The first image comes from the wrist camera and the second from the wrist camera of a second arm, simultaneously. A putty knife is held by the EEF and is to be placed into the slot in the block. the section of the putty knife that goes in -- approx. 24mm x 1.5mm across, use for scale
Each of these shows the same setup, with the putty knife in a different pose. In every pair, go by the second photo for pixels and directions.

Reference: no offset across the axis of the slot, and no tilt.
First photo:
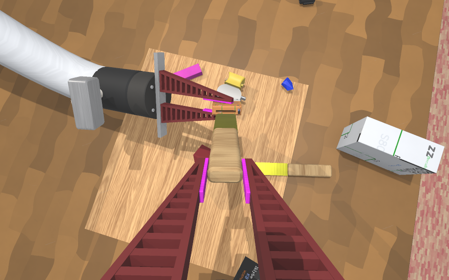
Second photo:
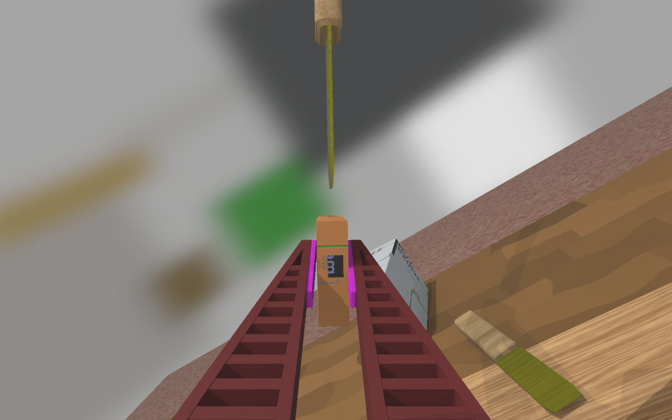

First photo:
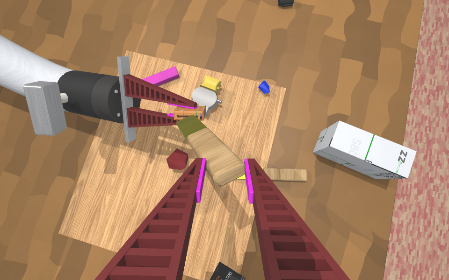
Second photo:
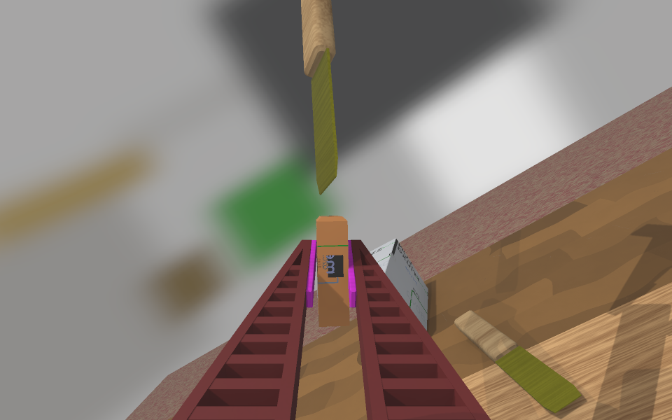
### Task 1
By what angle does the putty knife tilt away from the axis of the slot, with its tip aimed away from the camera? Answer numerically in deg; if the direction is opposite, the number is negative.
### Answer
-21
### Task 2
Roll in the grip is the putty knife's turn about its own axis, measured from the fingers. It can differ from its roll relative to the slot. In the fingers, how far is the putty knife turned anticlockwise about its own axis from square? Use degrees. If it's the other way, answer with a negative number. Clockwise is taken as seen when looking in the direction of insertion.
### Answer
19
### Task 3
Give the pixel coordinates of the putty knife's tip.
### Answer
(327, 186)

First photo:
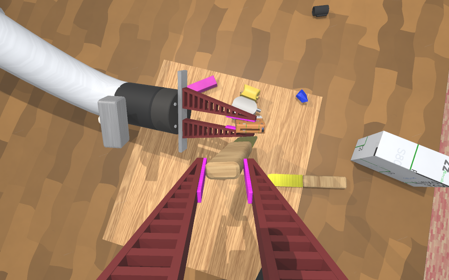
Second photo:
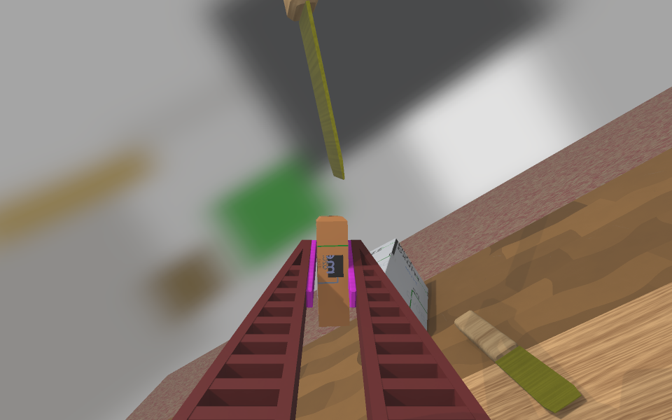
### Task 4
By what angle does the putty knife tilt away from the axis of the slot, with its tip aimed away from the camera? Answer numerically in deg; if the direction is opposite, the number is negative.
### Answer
13
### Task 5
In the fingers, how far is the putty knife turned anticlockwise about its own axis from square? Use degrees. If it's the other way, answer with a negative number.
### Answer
6
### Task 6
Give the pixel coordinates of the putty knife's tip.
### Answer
(338, 177)

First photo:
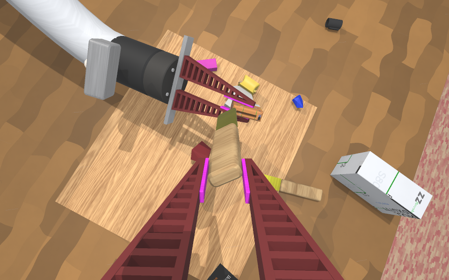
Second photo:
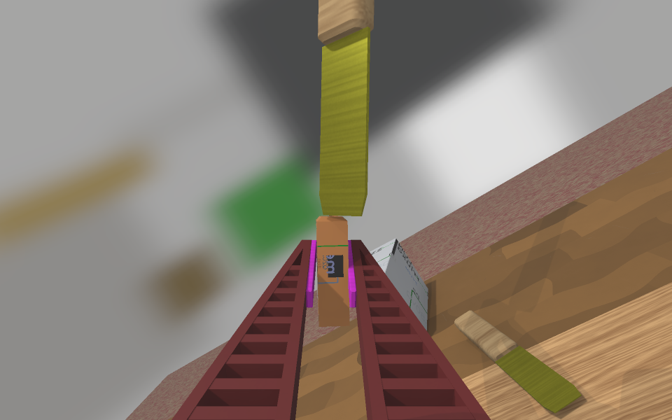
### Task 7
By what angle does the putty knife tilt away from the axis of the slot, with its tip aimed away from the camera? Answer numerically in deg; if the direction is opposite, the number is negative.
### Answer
0
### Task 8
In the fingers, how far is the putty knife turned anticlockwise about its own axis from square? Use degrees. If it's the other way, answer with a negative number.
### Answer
28
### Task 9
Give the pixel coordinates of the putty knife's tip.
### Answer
(341, 215)

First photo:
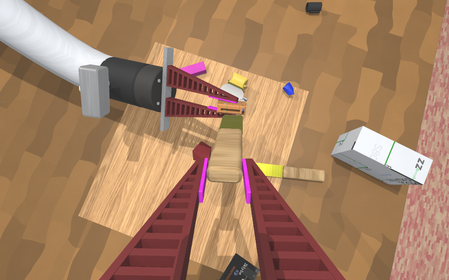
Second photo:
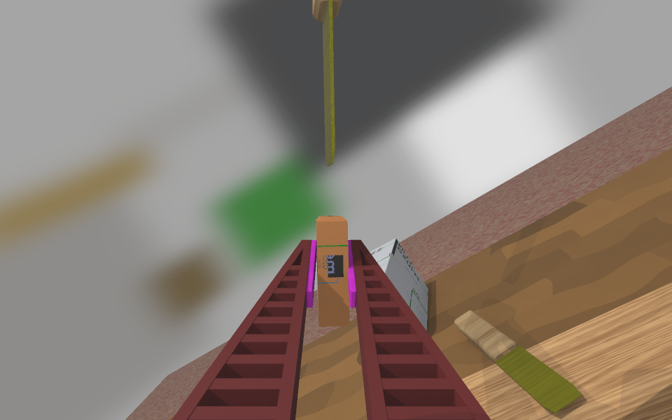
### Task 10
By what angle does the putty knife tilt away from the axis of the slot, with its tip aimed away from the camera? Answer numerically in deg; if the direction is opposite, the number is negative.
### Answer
4
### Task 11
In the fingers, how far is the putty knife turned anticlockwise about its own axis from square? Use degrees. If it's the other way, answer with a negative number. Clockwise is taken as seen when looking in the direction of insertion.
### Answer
0
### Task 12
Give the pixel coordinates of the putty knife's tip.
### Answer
(330, 165)
